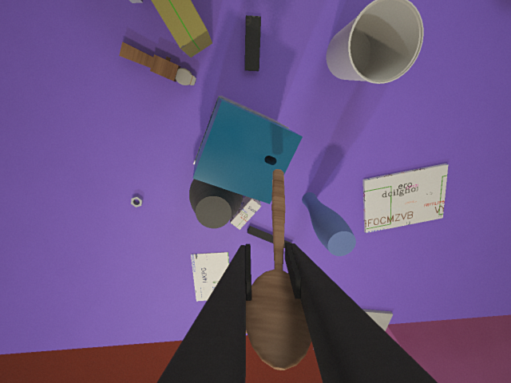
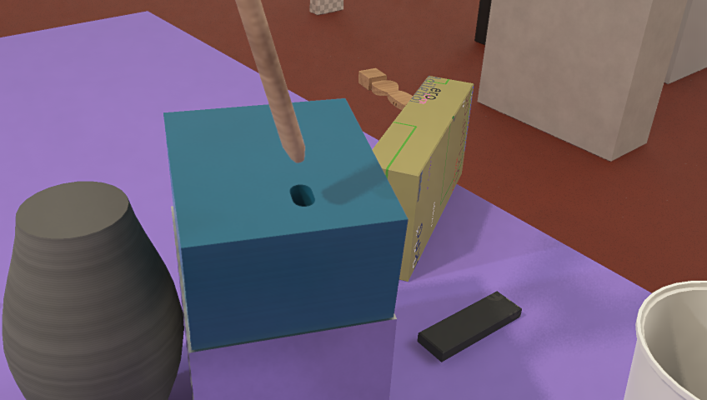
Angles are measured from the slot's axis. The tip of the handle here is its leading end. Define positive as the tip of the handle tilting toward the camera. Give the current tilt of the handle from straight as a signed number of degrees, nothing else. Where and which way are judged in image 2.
5
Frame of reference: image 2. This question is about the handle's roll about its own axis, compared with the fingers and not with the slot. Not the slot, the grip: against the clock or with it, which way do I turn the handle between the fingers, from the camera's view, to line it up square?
against
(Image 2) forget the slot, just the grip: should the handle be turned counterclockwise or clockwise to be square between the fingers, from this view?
counterclockwise
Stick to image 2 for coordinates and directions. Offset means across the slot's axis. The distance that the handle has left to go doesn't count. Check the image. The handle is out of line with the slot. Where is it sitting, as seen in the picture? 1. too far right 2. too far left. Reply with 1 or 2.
2
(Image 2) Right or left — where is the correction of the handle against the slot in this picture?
Right
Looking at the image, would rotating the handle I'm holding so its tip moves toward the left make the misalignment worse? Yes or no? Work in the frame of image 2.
No
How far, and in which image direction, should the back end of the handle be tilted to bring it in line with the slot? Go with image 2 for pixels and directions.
17° to the right
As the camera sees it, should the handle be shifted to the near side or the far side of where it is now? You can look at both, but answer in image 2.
the far side
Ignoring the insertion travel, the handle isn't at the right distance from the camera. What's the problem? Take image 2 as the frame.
It's too close to the camera.
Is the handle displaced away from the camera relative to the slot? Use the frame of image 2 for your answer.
No
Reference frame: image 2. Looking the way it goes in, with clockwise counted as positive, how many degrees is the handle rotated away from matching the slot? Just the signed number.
-16
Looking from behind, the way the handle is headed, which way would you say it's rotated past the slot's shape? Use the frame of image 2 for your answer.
Counterclockwise.
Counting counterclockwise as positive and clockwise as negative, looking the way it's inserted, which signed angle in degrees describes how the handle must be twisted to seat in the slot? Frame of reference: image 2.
-16°
